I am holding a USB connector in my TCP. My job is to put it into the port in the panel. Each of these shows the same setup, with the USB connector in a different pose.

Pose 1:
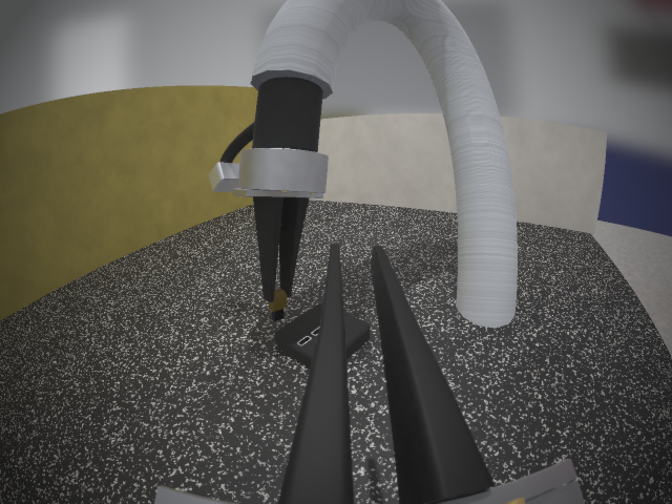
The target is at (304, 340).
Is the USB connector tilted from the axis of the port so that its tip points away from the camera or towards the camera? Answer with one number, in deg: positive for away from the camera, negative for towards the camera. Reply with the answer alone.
-8

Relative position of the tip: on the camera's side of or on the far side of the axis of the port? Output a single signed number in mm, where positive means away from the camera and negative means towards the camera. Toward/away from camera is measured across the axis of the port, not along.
27
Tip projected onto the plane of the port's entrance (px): (279, 327)

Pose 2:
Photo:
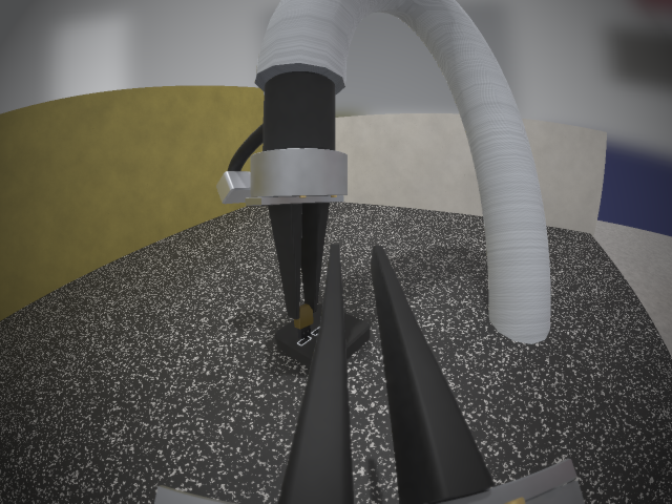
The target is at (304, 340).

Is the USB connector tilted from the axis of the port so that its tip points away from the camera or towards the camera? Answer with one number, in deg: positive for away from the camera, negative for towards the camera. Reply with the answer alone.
-11

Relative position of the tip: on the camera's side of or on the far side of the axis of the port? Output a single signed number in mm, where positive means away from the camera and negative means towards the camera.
-4
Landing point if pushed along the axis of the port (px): (305, 343)

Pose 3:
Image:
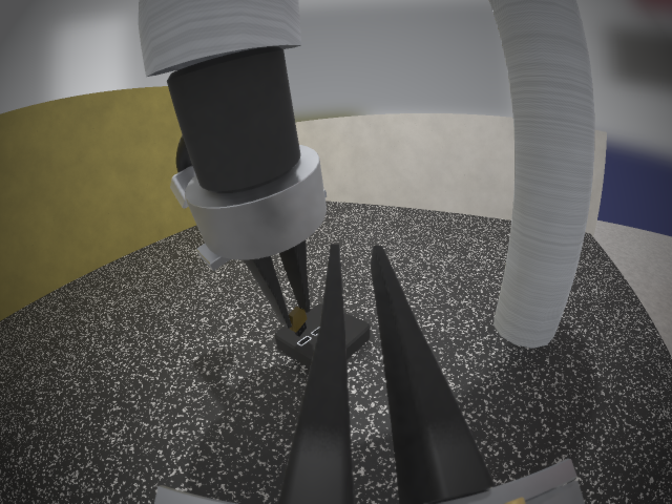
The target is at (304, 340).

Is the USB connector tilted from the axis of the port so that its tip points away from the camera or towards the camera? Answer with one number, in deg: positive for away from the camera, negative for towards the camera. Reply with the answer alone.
17

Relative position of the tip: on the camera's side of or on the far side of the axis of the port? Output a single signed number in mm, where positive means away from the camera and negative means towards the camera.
-1
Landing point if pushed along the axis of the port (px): (303, 341)

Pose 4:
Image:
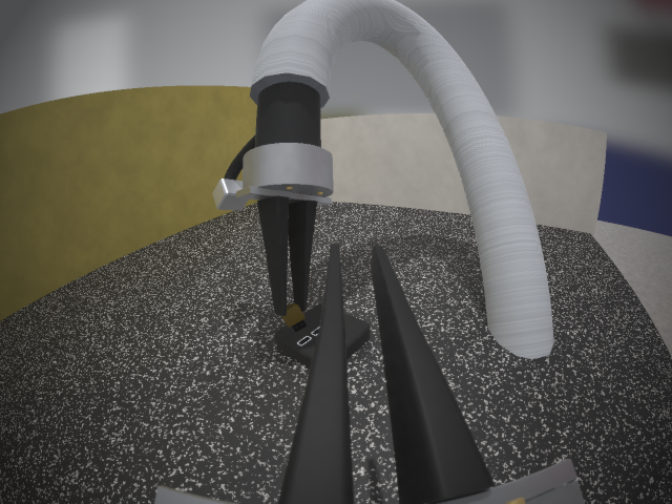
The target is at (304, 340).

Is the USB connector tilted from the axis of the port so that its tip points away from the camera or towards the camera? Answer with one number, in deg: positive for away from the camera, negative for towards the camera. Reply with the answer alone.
14

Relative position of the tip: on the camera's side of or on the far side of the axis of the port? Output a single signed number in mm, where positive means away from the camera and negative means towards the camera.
3
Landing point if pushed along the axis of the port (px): (302, 339)

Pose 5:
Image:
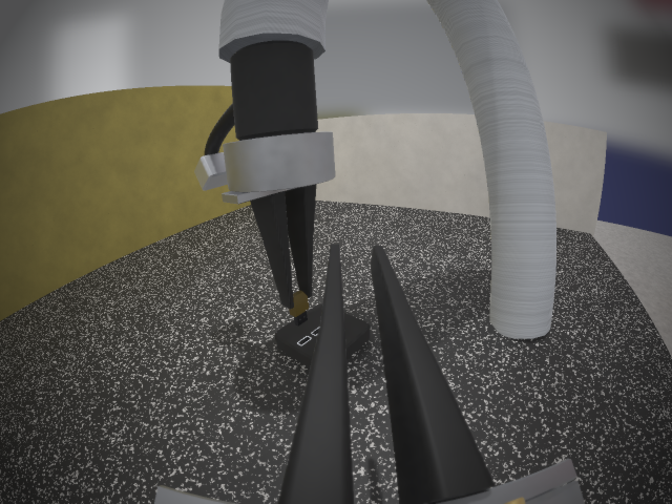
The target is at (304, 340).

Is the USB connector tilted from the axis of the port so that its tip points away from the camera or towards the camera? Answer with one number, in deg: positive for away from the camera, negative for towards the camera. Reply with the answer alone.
0

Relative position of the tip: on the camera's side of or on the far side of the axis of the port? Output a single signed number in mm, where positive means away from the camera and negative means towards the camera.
0
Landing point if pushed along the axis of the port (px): (304, 340)
